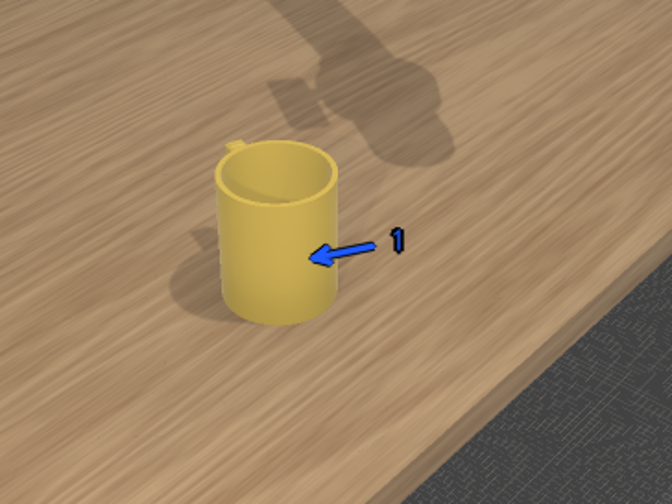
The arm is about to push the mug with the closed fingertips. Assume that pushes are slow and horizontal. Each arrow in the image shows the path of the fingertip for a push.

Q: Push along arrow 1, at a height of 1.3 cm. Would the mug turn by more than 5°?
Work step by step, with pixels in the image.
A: The push goes from [372, 246] to [313, 258].
In the image, it goes mostly left.
The center of mass is at [274, 235]. Projected to the push's height, it's at [274, 266].
The push's line passes through the center of mass.
Pushing left, through the center of mass, slides it with almost no turn.
Answer: No.
